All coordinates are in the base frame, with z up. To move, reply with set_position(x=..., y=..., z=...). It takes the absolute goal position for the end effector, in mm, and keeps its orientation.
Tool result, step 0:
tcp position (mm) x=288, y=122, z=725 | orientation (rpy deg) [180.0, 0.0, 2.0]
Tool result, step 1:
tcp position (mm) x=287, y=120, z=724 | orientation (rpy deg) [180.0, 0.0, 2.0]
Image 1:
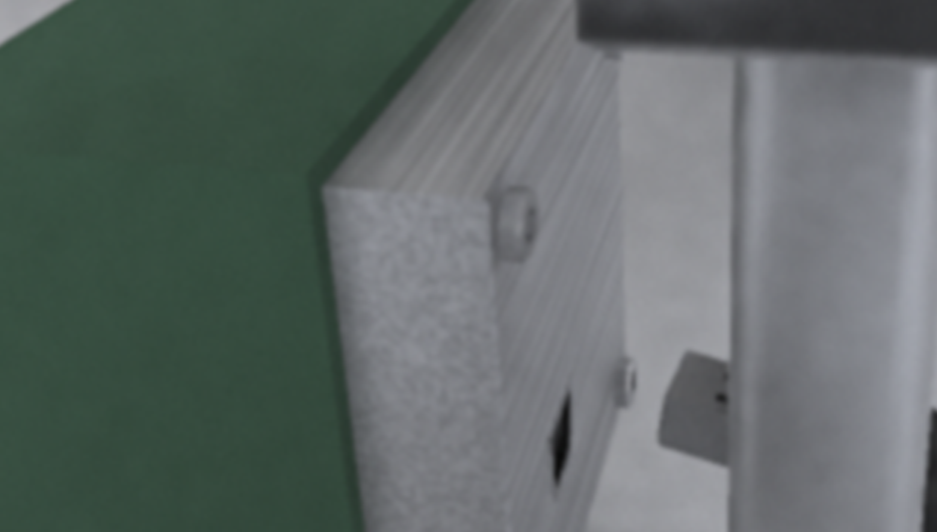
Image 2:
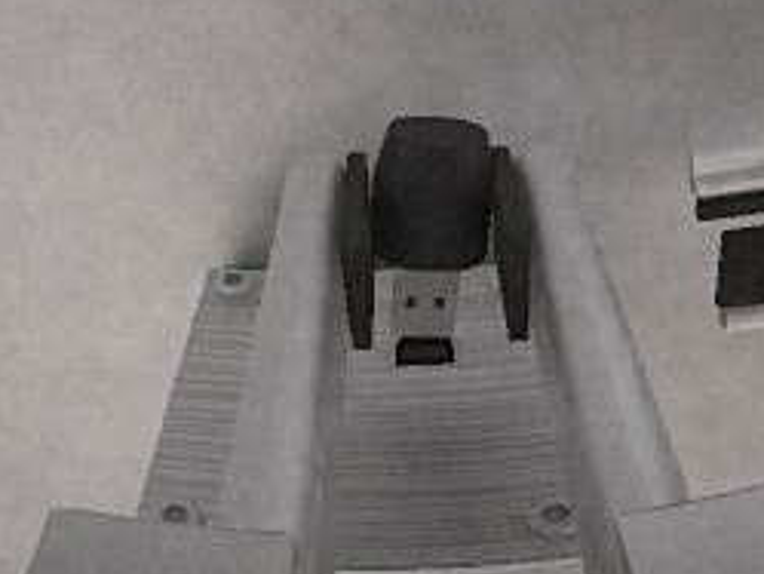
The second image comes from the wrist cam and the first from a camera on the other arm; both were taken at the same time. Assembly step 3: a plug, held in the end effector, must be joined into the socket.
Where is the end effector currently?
x=287, y=120, z=724
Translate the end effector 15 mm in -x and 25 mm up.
set_position(x=272, y=120, z=749)
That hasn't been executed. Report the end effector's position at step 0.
x=288, y=122, z=725
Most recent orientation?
[180.0, 0.0, 2.0]
